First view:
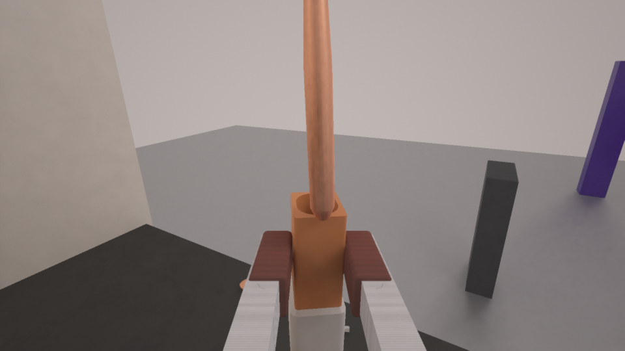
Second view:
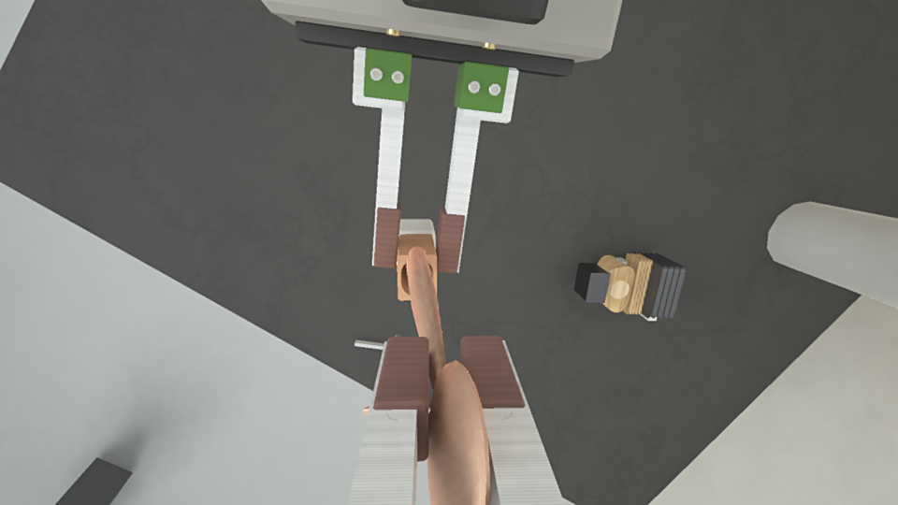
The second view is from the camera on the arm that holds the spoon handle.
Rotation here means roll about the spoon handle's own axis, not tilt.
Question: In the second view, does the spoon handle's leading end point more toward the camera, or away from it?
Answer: Away
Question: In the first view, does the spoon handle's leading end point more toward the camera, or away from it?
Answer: Away
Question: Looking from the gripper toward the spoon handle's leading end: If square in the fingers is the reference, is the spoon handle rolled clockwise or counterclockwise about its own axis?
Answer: Clockwise
